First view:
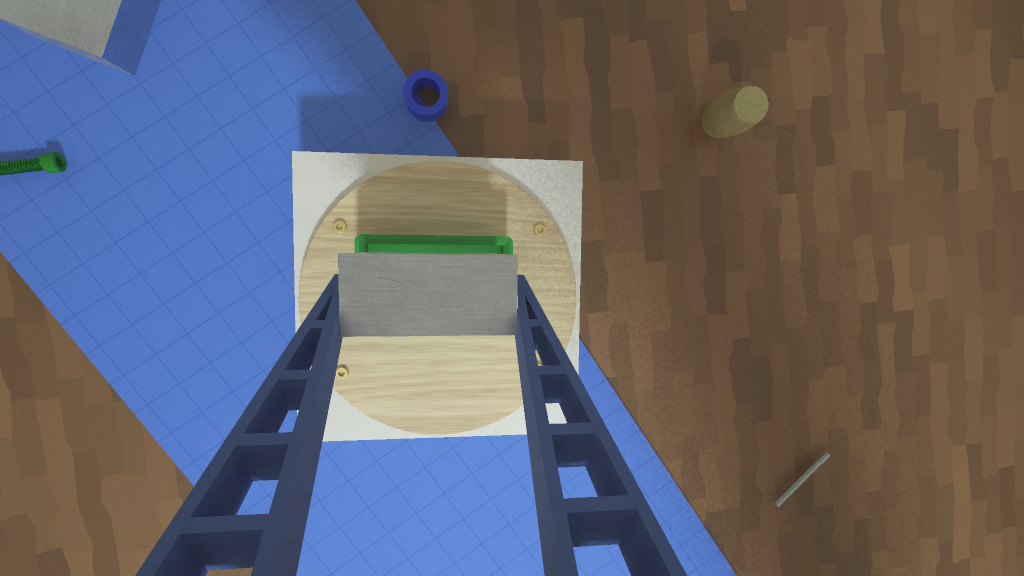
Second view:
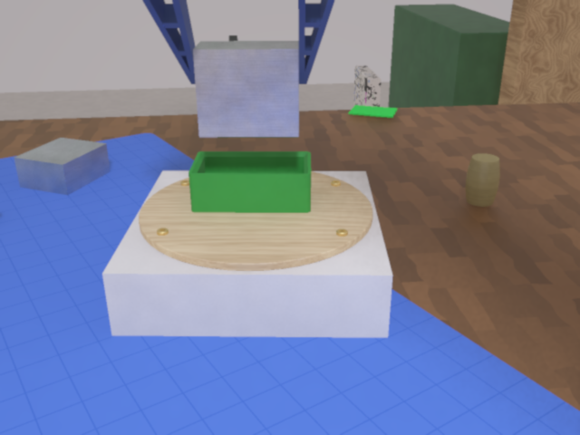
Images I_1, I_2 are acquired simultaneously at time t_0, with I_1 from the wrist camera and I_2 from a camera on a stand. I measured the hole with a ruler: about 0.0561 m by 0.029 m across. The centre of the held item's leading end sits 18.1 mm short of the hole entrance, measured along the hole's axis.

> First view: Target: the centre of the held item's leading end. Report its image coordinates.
[434, 284]
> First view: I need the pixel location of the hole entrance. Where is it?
[435, 280]
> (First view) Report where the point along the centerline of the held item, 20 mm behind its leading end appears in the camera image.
[432, 288]
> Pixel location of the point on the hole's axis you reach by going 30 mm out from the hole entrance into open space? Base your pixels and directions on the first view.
[433, 285]
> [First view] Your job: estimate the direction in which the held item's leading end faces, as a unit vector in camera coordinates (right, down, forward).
[-0.12, -0.08, 0.99]
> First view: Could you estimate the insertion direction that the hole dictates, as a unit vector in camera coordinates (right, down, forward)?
[-0.13, -0.07, 0.99]
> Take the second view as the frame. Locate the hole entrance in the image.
[251, 162]
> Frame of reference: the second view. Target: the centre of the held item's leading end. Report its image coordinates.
[250, 130]
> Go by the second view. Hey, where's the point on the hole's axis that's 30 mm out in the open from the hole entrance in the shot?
[250, 107]
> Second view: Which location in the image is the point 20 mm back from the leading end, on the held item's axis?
[249, 92]
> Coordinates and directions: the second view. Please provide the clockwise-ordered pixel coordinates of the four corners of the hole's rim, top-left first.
[204, 153], [304, 153], [304, 172], [195, 171]
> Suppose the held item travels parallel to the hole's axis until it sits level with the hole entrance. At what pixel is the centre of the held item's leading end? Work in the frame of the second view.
[251, 162]
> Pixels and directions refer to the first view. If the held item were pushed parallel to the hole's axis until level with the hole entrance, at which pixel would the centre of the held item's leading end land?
[435, 281]
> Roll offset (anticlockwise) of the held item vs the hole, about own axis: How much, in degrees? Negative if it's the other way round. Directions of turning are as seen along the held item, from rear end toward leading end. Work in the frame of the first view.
0
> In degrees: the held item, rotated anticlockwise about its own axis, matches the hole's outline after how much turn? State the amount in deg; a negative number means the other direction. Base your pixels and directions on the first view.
0
